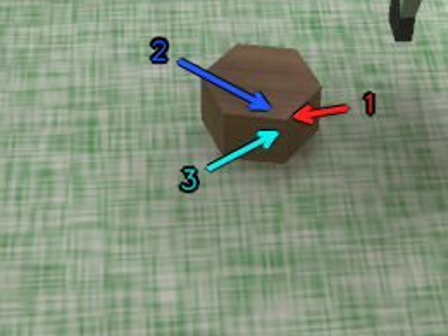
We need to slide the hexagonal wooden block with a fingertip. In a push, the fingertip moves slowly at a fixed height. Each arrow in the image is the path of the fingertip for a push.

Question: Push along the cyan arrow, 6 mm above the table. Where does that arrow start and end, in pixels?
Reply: From [209, 168] to [274, 133]

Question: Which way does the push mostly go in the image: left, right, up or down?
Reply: right

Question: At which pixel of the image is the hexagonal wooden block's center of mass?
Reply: [260, 102]

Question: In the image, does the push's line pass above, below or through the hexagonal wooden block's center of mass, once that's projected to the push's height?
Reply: Below it

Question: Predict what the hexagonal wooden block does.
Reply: It slides, and turns counterclockwise by about 20° (seen from above).
